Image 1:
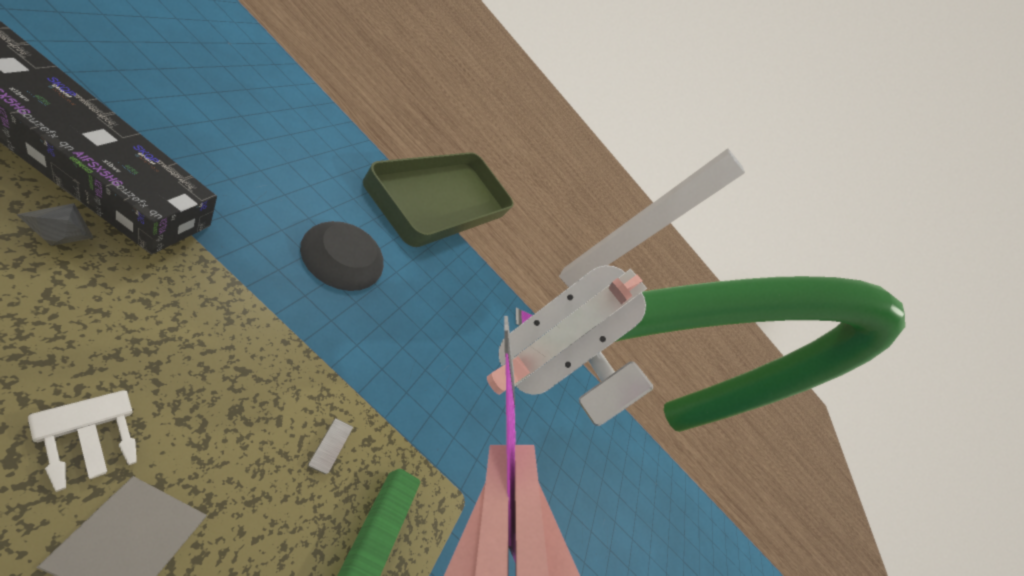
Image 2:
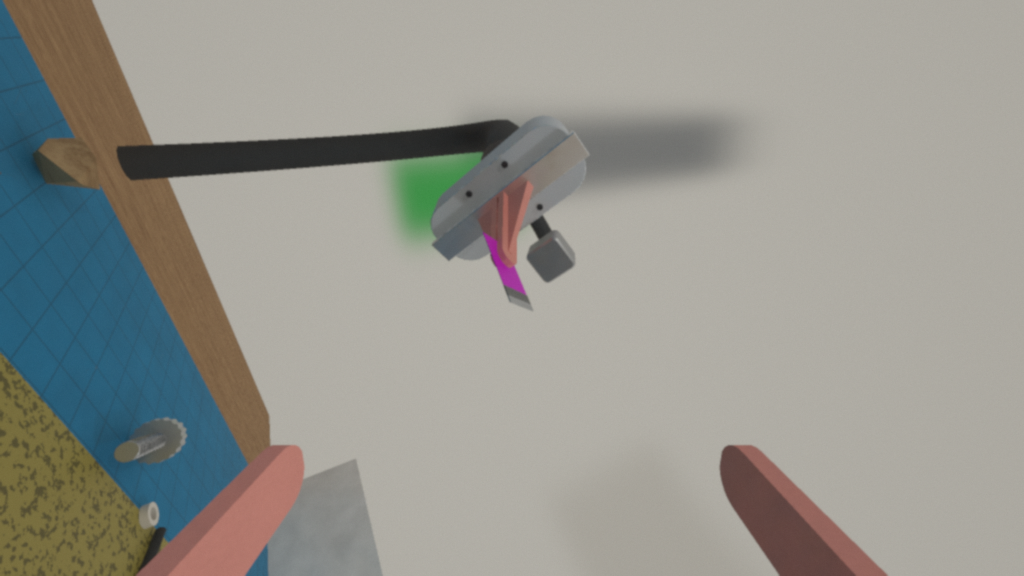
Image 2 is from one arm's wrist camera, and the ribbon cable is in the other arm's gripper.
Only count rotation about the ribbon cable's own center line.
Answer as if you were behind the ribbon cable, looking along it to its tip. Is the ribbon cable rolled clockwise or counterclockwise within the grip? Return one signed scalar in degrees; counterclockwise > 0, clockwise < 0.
+3.5
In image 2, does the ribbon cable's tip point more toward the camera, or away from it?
Toward
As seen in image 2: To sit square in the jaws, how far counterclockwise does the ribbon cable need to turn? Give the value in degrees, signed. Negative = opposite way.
+3.5
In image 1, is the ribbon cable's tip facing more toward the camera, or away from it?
Away
